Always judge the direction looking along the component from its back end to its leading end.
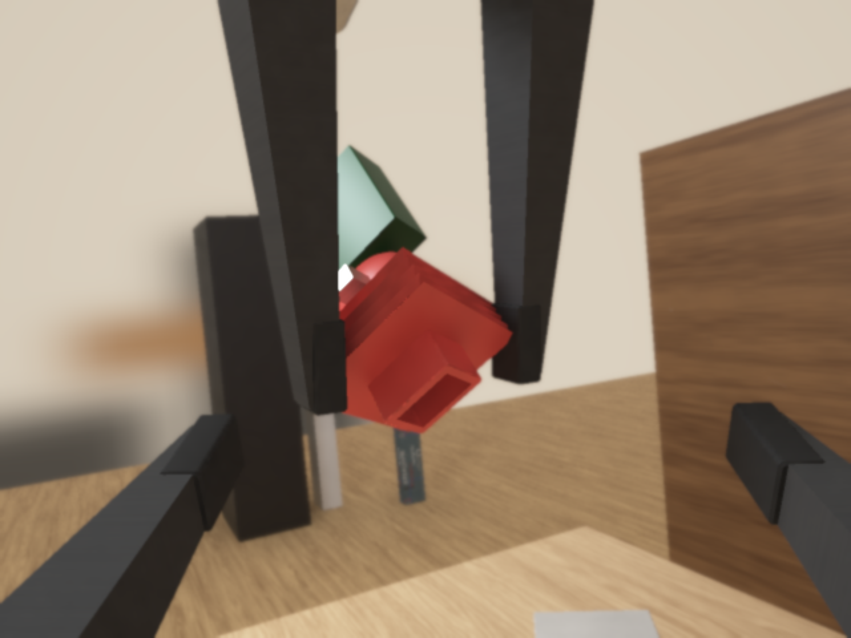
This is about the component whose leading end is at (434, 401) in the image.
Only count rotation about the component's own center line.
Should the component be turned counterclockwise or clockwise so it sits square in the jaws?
Clockwise
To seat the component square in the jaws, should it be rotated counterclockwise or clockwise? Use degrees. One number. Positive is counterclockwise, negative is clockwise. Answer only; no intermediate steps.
-30.1
